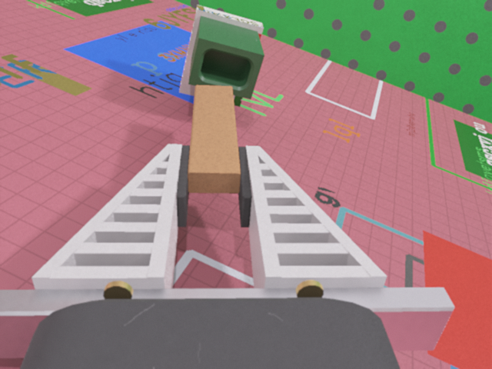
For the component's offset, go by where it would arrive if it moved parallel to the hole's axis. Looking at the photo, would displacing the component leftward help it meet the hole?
No
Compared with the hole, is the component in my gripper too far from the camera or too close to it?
It's too far from the camera.
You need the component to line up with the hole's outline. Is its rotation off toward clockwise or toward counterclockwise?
It's off toward counterclockwise.
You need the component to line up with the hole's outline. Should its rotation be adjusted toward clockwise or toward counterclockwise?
It should be adjusted toward clockwise.
